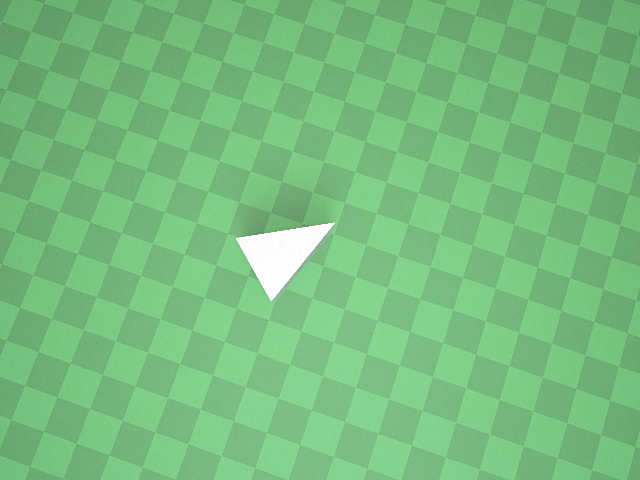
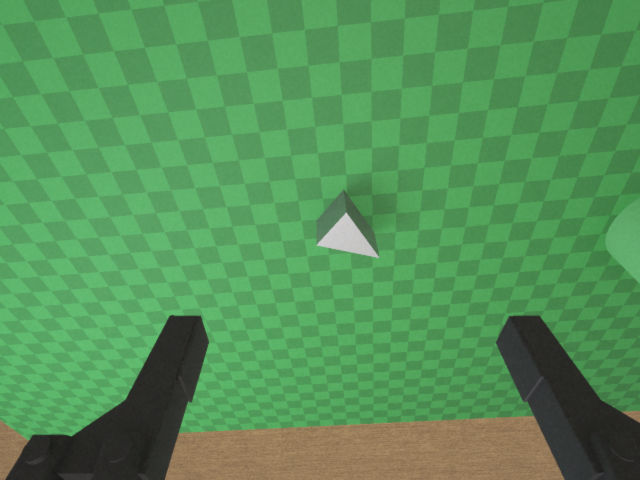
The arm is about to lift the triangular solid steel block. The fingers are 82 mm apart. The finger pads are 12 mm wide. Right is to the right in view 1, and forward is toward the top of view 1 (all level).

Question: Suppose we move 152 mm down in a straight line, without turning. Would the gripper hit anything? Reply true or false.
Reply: false
